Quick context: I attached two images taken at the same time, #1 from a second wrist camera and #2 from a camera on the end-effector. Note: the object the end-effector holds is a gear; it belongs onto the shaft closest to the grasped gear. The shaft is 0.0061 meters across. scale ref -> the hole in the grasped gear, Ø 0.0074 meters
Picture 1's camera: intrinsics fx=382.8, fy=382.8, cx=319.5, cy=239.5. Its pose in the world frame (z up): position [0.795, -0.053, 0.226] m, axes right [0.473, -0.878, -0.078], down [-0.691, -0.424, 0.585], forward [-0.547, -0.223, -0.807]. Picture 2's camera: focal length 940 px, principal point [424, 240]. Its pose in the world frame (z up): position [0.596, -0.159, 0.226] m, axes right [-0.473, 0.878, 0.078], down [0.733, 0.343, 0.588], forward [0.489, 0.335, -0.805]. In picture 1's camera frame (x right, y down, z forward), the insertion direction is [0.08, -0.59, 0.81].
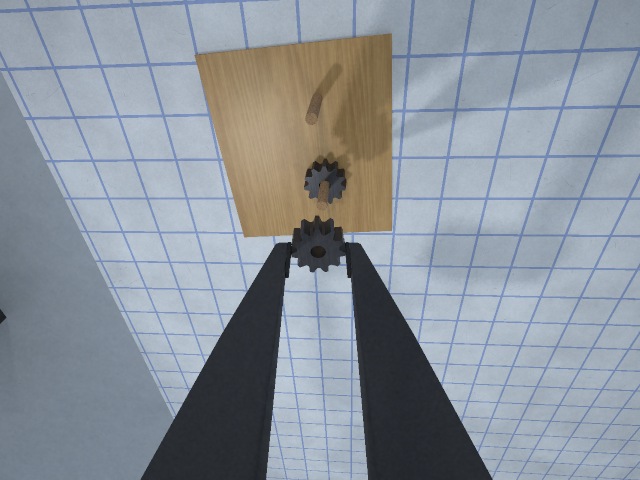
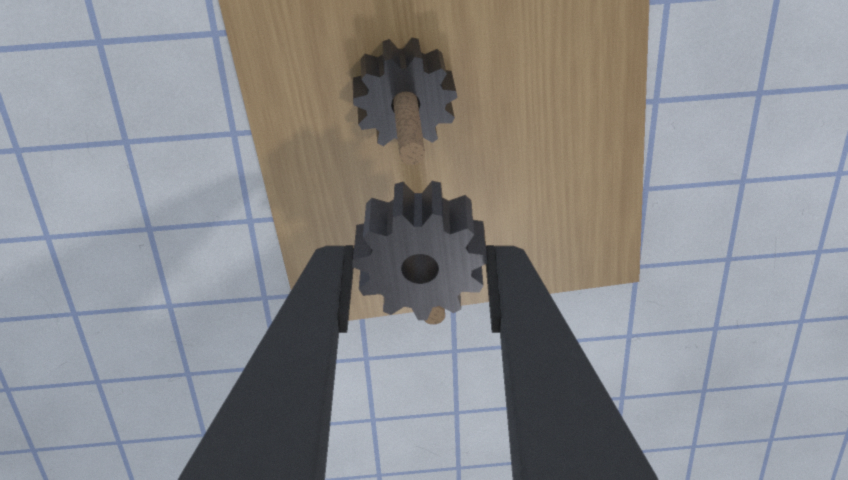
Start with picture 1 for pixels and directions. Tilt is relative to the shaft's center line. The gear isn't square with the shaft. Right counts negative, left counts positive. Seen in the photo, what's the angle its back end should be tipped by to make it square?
4.4°

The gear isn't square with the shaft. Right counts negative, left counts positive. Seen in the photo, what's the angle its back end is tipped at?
-4.4°

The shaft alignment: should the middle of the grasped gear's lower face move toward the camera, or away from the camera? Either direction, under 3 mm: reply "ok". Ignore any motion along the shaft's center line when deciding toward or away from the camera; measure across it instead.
ok

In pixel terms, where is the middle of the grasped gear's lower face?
[318, 237]

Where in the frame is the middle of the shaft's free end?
[321, 206]

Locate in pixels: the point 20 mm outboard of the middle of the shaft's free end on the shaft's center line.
[319, 225]

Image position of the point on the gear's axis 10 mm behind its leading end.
[318, 249]

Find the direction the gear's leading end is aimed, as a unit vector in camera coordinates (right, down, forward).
[0.00, -0.59, 0.81]

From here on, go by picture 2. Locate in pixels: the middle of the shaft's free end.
[412, 154]

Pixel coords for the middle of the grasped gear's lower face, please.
[420, 234]

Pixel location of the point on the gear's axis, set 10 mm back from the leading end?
[420, 263]

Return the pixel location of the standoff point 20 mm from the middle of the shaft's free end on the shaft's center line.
[418, 201]

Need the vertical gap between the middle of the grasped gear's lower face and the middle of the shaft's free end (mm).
31.5 mm

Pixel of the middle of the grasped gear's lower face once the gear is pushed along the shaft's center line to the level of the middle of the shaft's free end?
[410, 155]

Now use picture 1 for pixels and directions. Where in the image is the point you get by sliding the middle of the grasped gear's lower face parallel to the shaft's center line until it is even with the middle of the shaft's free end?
[322, 205]
